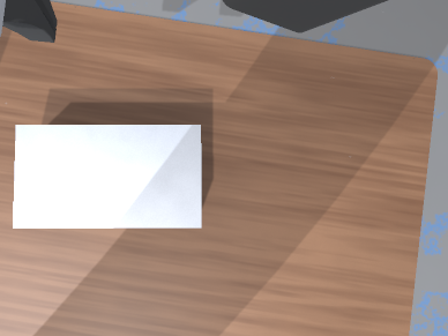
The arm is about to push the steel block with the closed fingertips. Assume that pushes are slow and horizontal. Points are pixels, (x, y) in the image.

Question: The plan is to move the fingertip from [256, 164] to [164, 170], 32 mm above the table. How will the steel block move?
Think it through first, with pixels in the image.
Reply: In the image, it goes mostly left.
The center of mass is at [113, 175].
The push's line passes through the center of mass.
Pushing left, through the center of mass, slides it with almost no turn.
Answer: It slides along with almost no turn.
